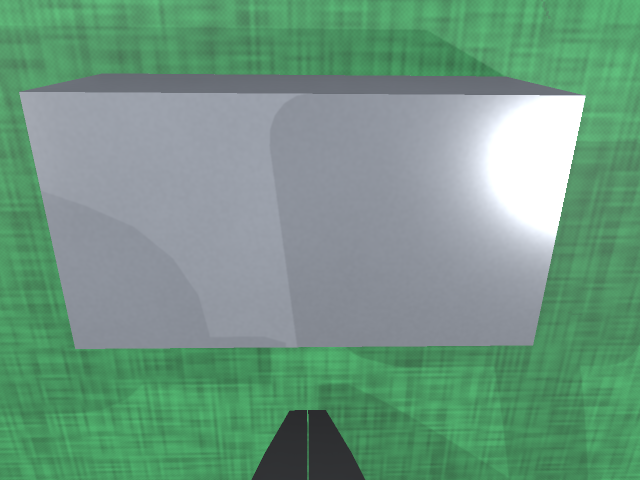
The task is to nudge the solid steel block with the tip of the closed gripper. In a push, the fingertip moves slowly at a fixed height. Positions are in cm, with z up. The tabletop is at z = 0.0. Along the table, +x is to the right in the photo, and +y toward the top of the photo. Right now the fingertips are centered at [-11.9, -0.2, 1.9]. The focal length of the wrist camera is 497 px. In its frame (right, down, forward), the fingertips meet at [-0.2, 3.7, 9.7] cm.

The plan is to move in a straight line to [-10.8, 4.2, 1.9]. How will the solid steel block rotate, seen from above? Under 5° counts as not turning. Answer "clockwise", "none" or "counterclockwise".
counterclockwise

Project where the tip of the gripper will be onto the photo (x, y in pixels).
[374, 219]

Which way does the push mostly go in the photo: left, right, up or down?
up
